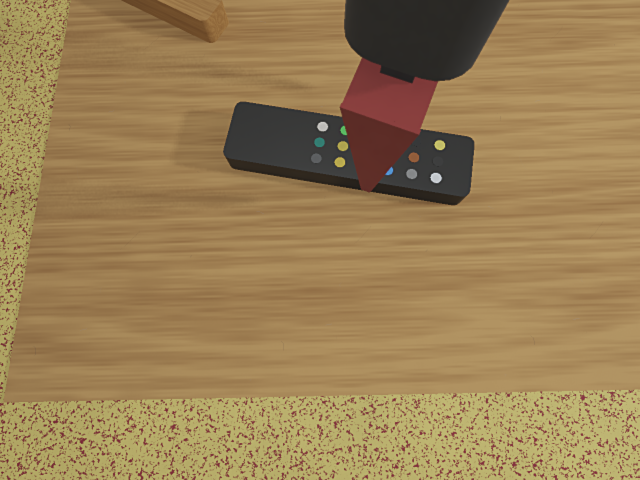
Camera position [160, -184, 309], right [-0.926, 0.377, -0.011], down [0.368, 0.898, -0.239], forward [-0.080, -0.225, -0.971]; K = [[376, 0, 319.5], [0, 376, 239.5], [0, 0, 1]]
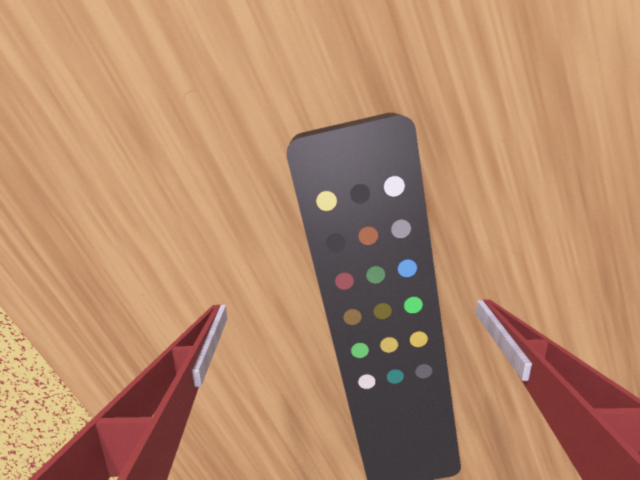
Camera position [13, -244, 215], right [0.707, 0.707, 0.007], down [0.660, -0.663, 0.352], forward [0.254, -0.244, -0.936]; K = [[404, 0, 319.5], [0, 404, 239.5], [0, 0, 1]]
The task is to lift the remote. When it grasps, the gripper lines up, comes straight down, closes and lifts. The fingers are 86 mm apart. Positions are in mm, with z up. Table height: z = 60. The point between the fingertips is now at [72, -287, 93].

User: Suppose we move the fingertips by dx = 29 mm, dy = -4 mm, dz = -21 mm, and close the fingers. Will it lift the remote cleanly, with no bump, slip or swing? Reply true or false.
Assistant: true

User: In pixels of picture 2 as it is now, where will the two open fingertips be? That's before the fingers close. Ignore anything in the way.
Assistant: [284, 334] and [490, 330]

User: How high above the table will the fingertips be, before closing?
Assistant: 12 mm

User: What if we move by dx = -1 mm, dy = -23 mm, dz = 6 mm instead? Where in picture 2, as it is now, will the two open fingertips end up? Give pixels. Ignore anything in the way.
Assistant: [178, 358] and [427, 354]

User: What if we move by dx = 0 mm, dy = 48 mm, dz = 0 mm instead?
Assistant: [325, 218] and [597, 213]

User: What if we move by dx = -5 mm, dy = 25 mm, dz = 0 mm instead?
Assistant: [265, 255] and [528, 250]
